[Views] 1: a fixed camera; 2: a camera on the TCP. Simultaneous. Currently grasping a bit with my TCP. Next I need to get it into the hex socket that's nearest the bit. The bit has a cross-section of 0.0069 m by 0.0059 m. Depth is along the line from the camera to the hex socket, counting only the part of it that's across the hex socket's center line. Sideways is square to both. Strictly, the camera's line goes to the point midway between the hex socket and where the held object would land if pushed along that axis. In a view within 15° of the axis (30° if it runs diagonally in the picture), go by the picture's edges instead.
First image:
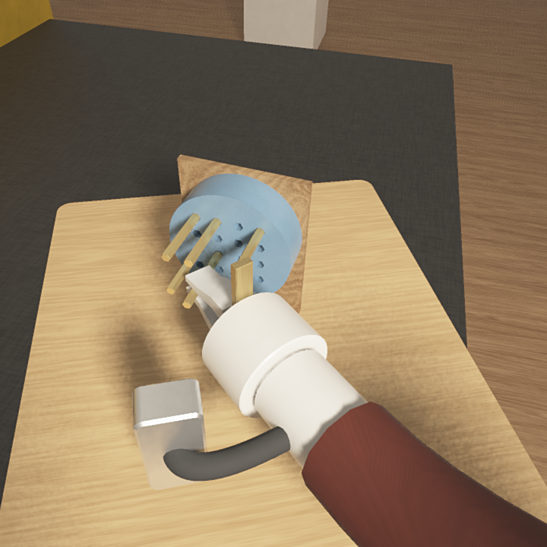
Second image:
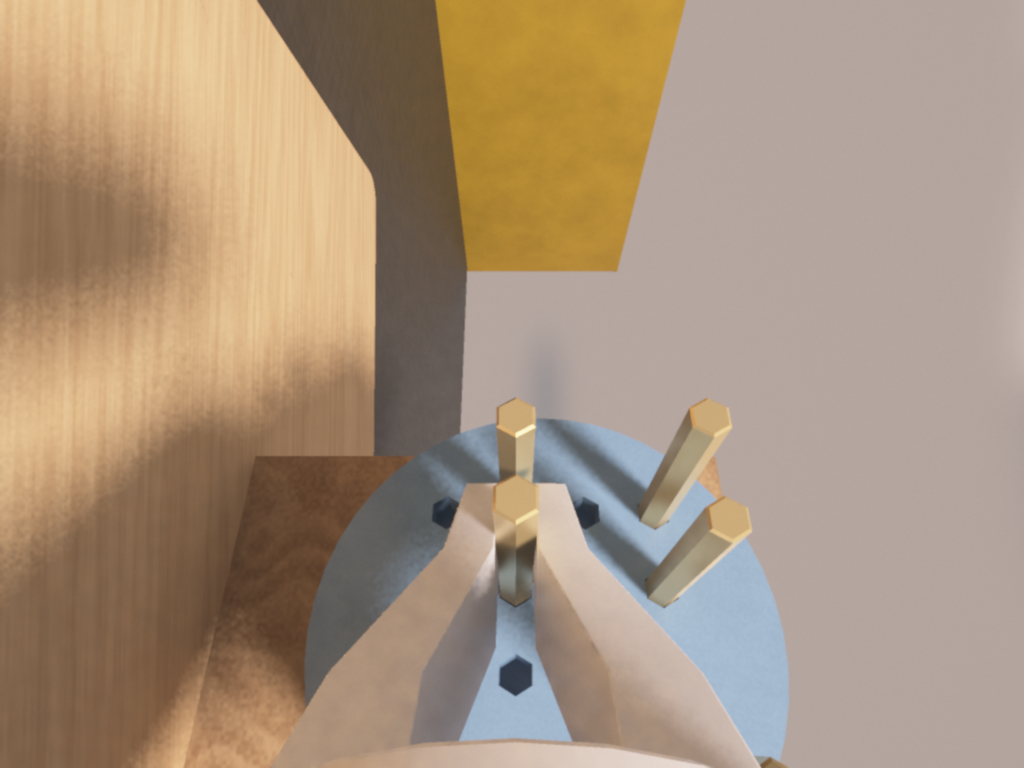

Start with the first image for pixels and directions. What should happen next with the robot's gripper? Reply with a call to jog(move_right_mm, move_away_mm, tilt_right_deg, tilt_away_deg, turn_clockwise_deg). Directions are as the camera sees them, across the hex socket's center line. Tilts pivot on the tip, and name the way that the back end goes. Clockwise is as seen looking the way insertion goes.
jog(-0.1, 0.0, 0, 0, 0)
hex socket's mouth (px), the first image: (218, 254)
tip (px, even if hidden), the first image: (218, 254)
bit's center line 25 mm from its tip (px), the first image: (204, 276)
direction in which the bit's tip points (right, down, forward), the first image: [0.31, -0.64, 0.70]
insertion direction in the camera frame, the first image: [0.31, -0.64, 0.70]
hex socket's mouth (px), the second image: (515, 588)
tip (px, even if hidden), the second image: (515, 588)
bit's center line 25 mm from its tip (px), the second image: (515, 557)
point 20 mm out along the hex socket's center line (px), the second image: (515, 564)
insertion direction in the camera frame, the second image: [0.00, 0.51, 0.86]
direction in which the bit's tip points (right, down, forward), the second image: [0.00, 0.51, 0.86]
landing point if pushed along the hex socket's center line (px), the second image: (515, 588)
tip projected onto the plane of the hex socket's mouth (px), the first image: (218, 254)
